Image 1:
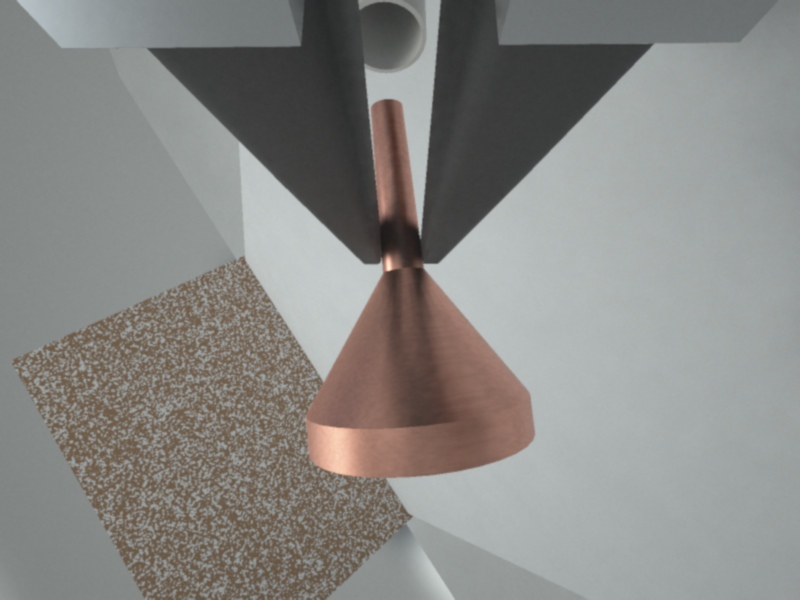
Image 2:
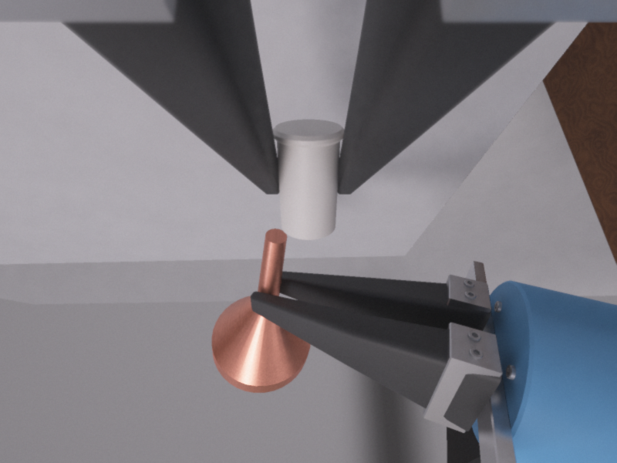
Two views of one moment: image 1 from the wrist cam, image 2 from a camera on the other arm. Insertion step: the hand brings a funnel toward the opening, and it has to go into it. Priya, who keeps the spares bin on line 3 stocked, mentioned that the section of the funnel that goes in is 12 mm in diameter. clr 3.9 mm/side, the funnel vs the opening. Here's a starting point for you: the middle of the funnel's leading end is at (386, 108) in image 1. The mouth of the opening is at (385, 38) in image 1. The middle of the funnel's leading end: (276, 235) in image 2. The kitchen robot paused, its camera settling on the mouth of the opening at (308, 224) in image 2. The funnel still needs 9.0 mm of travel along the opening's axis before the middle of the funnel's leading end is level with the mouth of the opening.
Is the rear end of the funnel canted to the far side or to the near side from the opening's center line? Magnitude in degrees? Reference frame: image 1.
Far side, 12°
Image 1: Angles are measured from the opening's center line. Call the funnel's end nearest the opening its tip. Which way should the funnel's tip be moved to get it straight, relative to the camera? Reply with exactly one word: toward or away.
away
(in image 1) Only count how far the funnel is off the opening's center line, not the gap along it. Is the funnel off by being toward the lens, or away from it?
Away from the lens, 15.1 mm.
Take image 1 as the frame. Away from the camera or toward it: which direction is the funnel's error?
Away from the camera.
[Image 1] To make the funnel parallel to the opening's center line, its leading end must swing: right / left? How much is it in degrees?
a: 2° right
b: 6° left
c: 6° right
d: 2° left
c
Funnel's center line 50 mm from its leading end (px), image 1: (403, 273)
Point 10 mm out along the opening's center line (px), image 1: (384, 68)
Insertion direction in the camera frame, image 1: [0.00, -0.96, 0.29]
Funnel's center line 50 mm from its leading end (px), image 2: (267, 301)
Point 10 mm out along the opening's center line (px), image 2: (308, 244)
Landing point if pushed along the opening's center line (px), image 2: (275, 218)
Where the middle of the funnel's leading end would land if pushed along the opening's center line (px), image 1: (386, 84)
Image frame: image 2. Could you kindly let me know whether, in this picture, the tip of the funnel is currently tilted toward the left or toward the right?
The tip is tilted toward the right.
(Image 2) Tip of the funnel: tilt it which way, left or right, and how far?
9° to the left
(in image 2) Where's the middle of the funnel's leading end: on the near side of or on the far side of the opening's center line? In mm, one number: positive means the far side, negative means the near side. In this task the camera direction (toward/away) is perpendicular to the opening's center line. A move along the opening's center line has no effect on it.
6.1
